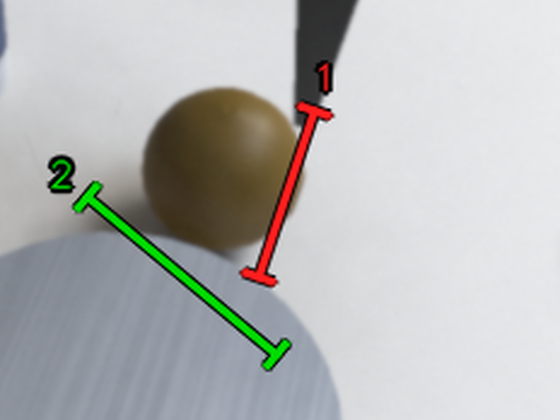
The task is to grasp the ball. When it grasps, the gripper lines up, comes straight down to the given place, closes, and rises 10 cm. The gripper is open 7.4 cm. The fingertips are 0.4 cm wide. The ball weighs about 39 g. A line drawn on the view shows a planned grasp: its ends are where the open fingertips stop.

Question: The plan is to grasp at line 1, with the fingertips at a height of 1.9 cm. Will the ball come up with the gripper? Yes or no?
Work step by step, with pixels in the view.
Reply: Open fingertips: (258, 277) and (314, 110)
Way in: clear.
The fingers overlap it by 2.2 cm from their tips.
They meet a corner or a slope.
That's too steep for friction to hold.
Answer: No
